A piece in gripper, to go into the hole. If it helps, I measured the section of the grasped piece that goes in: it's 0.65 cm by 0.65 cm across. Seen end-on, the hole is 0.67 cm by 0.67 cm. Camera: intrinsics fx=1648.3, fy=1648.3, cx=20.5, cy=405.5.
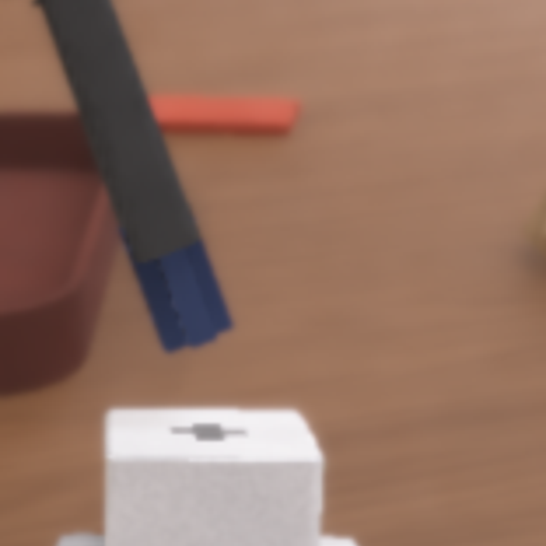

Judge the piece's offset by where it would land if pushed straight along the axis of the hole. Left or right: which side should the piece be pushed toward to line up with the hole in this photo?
right

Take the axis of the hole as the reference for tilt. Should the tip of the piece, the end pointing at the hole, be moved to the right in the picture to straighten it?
No

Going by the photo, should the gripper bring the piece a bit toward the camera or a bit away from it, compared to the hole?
A bit toward the camera, 4 mm.

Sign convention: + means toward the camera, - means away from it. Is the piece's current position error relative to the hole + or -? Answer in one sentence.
The error is -.

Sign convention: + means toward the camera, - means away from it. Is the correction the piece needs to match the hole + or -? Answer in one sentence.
The correction is +.
